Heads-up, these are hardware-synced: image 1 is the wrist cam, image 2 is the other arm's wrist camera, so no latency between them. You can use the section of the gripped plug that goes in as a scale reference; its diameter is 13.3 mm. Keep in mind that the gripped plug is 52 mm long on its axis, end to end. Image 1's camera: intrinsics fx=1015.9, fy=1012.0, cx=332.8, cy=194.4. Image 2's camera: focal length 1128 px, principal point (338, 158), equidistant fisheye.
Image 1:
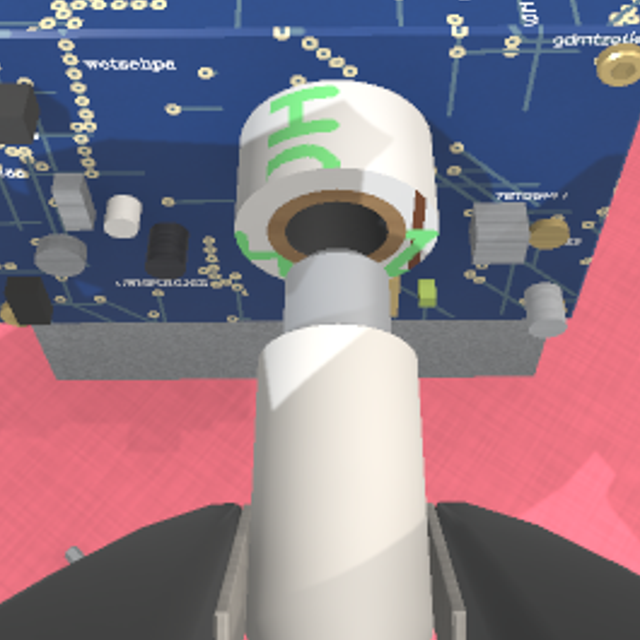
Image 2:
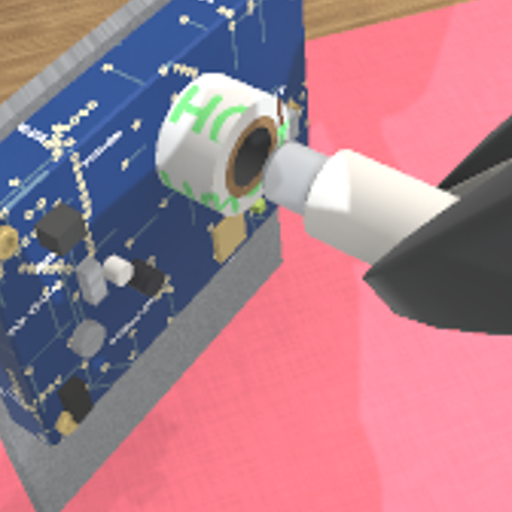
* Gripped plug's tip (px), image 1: (337, 269)
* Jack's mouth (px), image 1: (336, 232)
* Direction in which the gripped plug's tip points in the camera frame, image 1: [0.00, -0.79, 0.62]
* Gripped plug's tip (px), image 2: (274, 167)
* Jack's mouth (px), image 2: (252, 156)
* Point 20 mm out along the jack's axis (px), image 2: (331, 193)
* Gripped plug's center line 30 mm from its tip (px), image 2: (398, 224)
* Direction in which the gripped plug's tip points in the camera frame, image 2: [-0.84, -0.37, 0.40]
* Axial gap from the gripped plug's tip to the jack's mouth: 5.8 mm
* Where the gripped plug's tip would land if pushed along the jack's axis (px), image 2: (252, 157)
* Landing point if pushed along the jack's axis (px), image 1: (336, 233)
